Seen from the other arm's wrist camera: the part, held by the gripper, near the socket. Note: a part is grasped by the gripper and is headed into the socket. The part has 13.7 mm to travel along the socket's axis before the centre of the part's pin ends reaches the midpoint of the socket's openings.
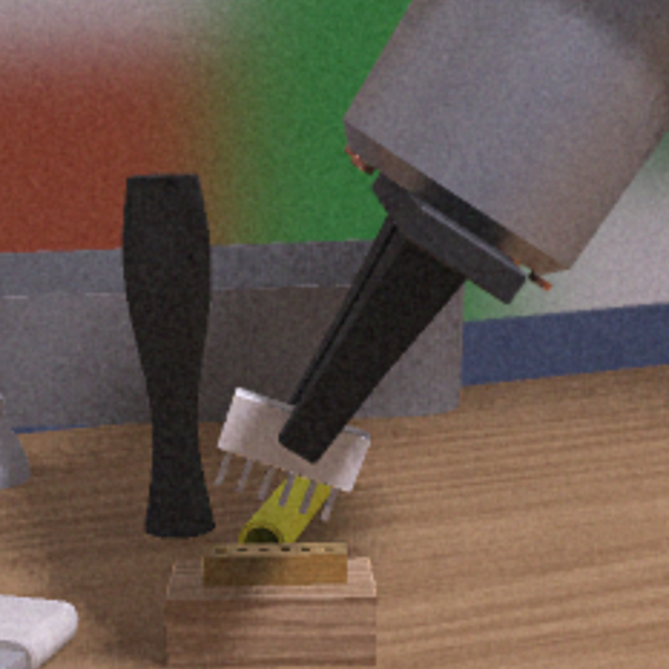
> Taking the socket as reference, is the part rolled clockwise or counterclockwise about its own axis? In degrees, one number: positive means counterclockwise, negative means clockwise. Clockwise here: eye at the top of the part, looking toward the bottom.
0
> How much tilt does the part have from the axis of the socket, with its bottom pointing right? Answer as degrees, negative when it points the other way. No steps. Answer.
-21
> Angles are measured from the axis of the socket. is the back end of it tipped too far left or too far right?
right
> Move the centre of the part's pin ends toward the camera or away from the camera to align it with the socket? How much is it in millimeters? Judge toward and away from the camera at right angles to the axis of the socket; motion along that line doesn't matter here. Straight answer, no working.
away, 6.6 mm
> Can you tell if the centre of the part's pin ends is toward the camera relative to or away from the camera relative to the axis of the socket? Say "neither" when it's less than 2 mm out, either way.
toward
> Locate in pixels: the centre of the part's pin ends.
[270, 501]
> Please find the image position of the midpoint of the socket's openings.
[274, 549]
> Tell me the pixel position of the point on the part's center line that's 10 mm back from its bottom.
[285, 461]
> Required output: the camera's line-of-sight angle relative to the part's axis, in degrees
73 degrees
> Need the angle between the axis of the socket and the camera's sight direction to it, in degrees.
71 degrees
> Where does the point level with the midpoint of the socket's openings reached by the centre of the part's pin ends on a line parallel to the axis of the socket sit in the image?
[271, 558]
